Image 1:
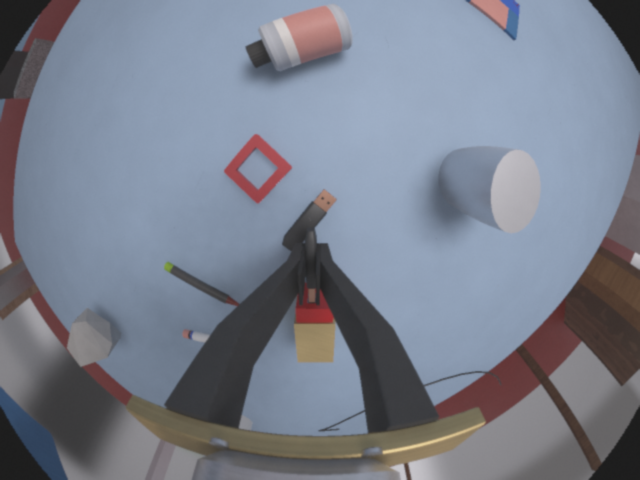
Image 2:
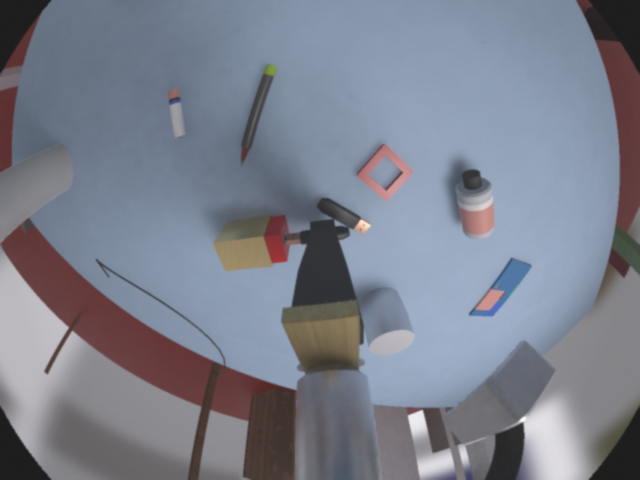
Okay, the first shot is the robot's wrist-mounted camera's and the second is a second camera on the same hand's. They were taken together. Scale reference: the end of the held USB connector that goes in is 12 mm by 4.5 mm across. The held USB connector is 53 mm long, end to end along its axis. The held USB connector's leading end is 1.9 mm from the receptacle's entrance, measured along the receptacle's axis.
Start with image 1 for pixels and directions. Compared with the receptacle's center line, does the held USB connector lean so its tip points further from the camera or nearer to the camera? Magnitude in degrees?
0°
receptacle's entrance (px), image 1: x=312, y=297
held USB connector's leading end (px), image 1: x=312, y=297
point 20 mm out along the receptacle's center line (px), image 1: x=311, y=274
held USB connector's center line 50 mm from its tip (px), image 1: x=311, y=233
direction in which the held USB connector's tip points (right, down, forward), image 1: [0.00, 0.94, 0.35]
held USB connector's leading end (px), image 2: x=287, y=239
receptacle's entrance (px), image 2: x=285, y=238
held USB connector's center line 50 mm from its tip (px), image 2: x=346, y=231
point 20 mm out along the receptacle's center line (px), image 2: x=308, y=235
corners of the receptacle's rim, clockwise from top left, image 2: x=285, y=231, x=286, y=236, x=284, y=244, x=283, y=239
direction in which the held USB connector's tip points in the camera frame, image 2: [-0.99, 0.13, 0.05]
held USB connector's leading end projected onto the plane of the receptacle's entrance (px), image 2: x=284, y=239
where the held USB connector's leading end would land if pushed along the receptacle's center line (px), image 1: x=312, y=299
